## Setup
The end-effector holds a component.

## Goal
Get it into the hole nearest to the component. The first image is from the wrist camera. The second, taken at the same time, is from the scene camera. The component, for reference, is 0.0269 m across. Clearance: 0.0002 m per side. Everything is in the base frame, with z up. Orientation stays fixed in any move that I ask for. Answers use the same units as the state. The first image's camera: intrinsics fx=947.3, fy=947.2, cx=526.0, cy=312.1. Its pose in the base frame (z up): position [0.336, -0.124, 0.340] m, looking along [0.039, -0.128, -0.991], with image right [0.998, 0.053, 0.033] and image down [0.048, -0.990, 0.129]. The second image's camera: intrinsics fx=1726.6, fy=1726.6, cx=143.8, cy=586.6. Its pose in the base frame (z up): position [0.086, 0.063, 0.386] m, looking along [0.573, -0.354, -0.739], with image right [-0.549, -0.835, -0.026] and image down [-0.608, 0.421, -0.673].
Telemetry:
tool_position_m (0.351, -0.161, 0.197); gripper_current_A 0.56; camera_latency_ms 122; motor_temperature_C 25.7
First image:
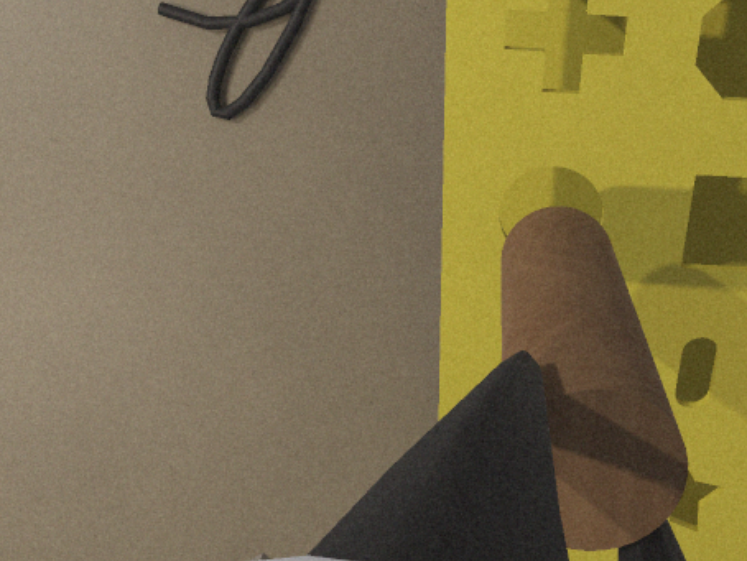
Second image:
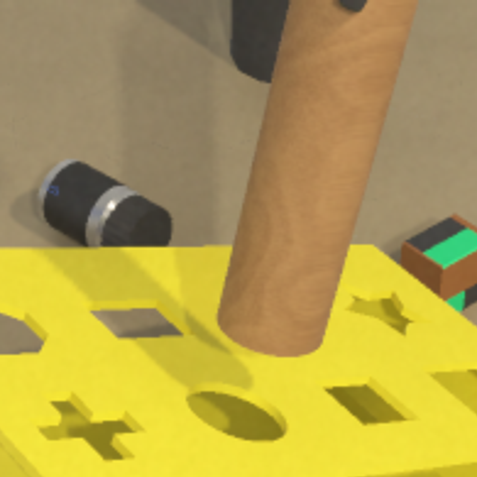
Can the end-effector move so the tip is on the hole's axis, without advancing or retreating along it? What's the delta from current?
(-0.001, 0.001, 0.000)
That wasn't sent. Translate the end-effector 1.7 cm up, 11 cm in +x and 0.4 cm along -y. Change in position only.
(0.110, -0.004, 0.017)
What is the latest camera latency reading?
122 ms
